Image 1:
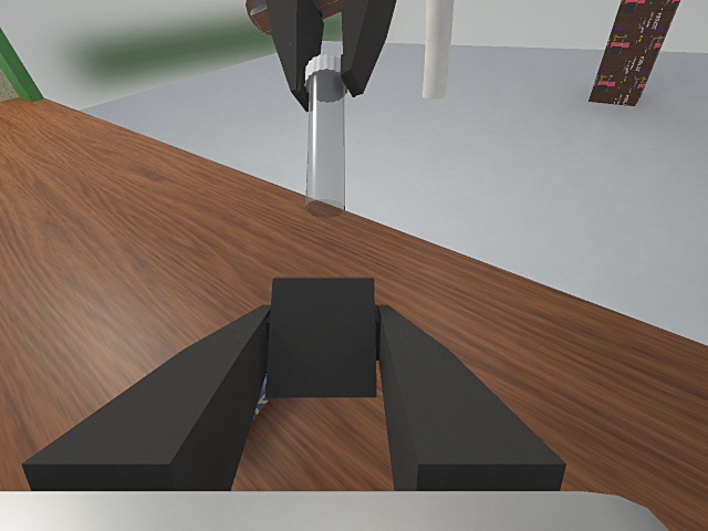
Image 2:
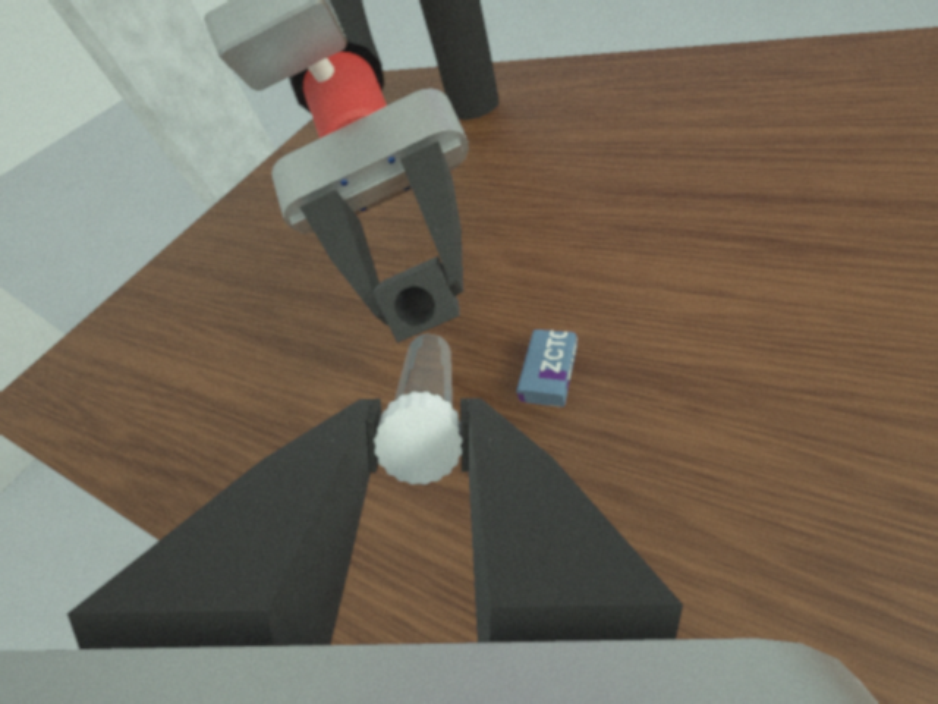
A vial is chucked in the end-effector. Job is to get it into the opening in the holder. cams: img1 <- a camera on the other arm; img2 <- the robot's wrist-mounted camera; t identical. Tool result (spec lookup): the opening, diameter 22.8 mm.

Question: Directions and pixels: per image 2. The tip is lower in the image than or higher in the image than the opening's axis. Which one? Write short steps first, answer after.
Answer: Tip at [429, 354], opening at [414, 306]
Gap along the axis ≈ 45.4 mm
Pushed straight in, it lands at [432, 330]
Its miss has a component of 24.4 px toward the bottom of the picture
Scale that way ≈ 1.7 px/mm
Offset = 24.4 / 1.7 = 14.4 mm
Answer: lower
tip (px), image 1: [325, 210]
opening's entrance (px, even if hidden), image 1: [329, 286]
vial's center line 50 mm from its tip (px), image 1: [326, 130]
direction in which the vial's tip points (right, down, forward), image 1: [0.01, 0.95, -0.30]
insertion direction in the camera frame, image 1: [0.00, 0.96, -0.29]
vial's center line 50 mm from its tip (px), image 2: [424, 393]
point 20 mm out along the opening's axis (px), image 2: [411, 314]
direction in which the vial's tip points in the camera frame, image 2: [-0.03, -0.28, 0.96]
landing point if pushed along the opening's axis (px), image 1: [323, 294]
